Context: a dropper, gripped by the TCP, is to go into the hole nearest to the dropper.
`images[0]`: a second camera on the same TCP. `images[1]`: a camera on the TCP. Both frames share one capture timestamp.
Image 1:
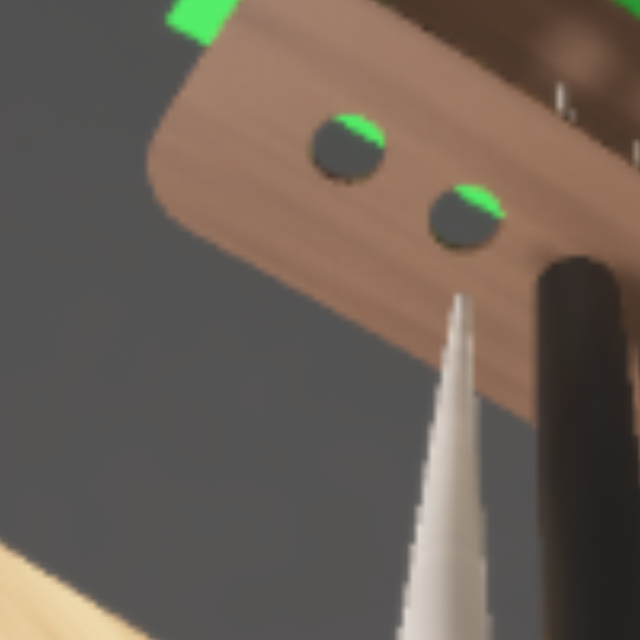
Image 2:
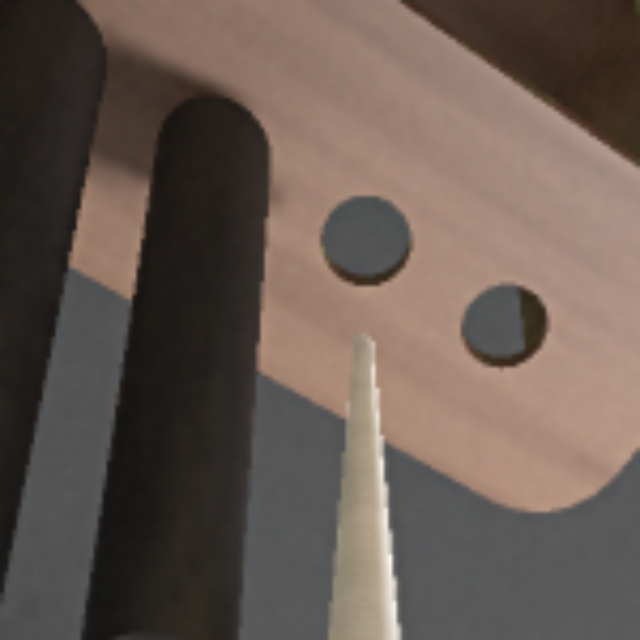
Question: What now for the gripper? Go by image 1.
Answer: Shift the dropper 0.5 mm toward the viewer. Then push it straight in.
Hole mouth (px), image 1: (464, 220)
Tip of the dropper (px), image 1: (462, 299)
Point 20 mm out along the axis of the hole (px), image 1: (457, 337)
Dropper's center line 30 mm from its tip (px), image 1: (449, 529)
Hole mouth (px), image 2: (366, 242)
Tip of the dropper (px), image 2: (363, 341)
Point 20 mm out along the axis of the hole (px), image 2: (366, 411)
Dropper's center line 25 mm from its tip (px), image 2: (363, 602)
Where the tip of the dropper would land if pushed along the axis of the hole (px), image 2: (363, 234)
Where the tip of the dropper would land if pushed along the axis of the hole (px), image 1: (466, 225)
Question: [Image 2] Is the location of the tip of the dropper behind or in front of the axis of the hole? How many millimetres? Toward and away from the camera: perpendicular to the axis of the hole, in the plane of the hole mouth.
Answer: In front, 0.5 mm
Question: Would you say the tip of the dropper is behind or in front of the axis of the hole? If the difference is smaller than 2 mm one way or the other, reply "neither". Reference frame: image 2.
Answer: neither
